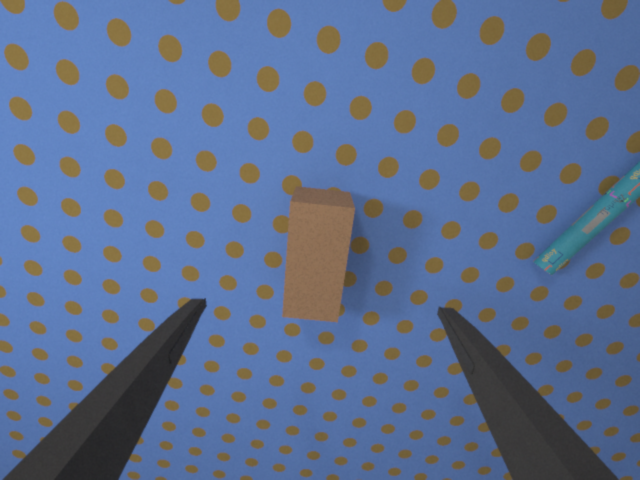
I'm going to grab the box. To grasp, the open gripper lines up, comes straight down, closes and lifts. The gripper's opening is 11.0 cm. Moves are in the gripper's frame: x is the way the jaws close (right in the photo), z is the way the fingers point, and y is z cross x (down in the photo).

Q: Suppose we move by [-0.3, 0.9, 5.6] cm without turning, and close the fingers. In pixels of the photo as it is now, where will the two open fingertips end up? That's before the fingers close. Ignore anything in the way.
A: [233, 265] and [401, 271]

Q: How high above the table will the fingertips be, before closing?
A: 4.5 cm

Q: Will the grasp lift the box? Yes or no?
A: No
